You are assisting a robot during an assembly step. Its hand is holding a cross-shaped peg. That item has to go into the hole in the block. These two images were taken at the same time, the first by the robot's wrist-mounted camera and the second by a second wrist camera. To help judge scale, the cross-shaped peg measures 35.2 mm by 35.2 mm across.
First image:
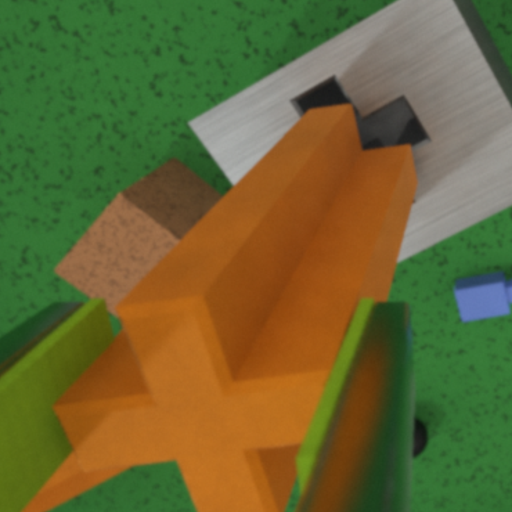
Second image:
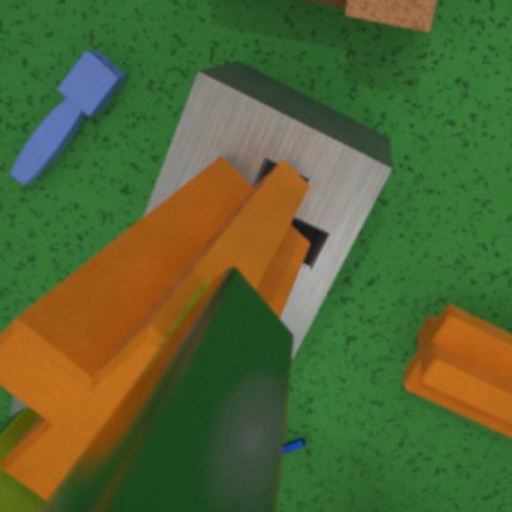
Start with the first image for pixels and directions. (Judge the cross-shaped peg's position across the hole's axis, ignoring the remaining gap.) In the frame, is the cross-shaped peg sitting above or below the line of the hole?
Below

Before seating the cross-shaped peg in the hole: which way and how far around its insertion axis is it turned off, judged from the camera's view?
clockwise 20.7°

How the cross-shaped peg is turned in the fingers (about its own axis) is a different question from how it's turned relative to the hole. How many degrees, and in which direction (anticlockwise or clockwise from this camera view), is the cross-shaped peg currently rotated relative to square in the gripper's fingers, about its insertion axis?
7.7°, anticlockwise

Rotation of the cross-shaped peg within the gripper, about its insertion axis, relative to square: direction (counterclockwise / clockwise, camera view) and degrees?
counterclockwise, 7.7°

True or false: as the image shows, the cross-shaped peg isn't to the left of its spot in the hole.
False

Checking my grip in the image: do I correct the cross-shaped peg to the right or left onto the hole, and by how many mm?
Right, 1.9 mm

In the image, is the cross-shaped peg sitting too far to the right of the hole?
No

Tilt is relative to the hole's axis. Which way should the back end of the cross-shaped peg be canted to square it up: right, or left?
It should be canted left.
